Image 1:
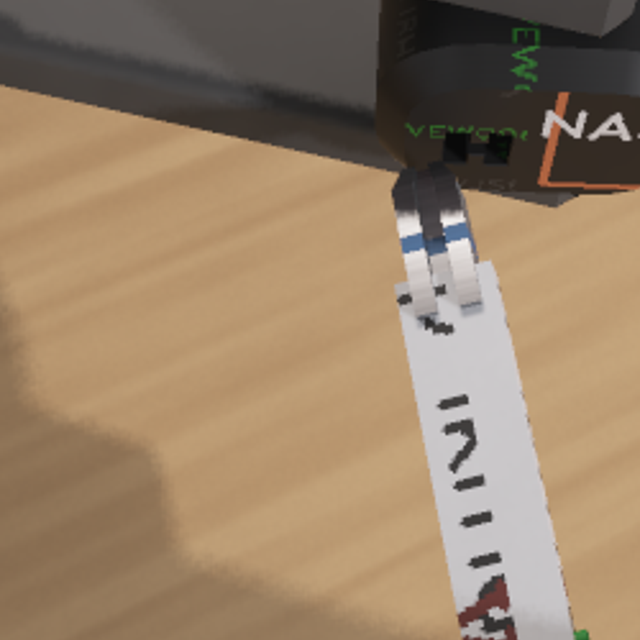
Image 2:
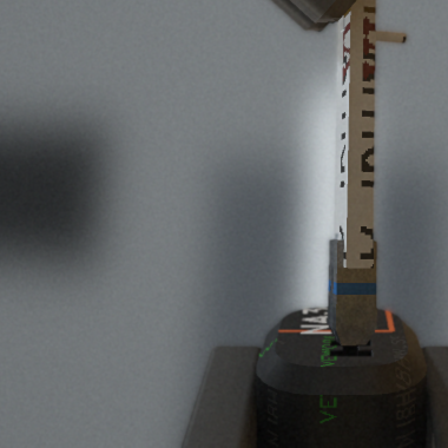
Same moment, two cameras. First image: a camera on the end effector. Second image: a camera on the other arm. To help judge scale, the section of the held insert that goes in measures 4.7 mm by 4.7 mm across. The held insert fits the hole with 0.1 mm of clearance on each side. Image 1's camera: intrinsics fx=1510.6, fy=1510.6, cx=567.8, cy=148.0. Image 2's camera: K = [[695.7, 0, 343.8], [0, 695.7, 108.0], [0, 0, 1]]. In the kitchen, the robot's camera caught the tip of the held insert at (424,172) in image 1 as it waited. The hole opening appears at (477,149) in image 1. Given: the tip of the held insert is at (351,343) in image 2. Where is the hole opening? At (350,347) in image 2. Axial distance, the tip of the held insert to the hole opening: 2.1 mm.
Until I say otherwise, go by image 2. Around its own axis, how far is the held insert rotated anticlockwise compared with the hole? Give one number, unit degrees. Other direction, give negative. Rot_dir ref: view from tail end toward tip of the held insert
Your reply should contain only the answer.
13

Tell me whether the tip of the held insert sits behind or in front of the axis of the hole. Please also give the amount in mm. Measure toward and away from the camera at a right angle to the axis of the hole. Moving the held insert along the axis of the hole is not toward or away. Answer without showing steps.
In front, 3.9 mm

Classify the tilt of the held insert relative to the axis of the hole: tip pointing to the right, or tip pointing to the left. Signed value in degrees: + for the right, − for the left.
-1

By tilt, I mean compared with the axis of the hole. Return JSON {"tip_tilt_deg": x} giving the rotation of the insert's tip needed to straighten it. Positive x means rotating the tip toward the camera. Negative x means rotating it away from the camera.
{"tip_tilt_deg": -12}

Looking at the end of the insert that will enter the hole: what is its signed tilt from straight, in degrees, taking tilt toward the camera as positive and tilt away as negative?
12°

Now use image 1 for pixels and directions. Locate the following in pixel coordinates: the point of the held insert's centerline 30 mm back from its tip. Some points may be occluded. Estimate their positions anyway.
(507,578)

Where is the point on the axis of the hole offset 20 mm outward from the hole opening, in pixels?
(474,407)

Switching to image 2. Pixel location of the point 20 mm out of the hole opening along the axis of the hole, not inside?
(350,182)

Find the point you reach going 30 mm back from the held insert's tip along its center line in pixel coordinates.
(355,85)

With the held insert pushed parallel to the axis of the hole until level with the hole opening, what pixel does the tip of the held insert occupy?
(350,360)

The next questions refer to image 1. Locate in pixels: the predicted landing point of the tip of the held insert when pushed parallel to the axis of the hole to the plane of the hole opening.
(424,147)
